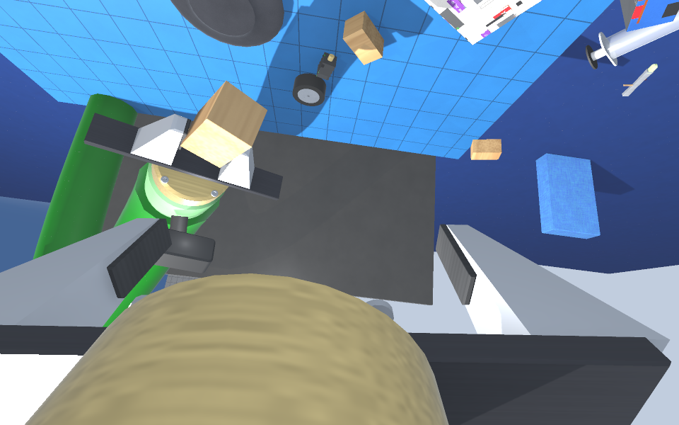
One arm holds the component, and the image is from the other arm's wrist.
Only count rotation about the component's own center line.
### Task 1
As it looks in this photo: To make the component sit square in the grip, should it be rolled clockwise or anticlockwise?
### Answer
anticlockwise
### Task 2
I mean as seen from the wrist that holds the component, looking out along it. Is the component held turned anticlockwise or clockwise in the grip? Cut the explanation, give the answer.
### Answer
anticlockwise
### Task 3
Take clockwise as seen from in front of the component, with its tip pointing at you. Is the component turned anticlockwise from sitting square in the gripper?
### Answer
no
